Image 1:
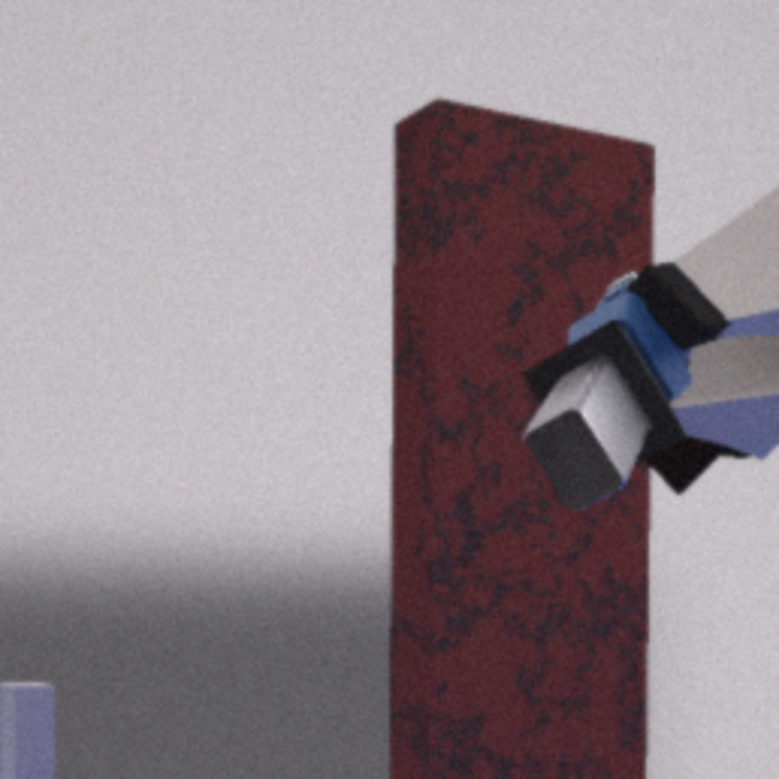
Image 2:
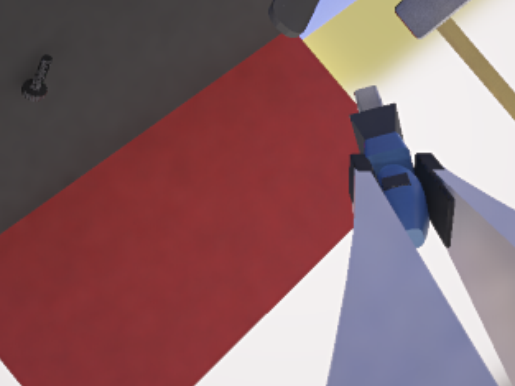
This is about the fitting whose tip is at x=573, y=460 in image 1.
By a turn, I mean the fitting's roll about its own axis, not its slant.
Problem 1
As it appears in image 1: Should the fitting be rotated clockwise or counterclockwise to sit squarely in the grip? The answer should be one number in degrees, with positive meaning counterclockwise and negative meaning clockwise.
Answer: 17

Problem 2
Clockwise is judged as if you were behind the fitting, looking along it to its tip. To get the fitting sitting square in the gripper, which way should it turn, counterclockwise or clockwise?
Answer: Clockwise

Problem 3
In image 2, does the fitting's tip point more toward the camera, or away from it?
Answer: Away

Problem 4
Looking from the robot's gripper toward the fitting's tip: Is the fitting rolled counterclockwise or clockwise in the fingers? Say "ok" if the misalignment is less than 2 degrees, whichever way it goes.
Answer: Counterclockwise
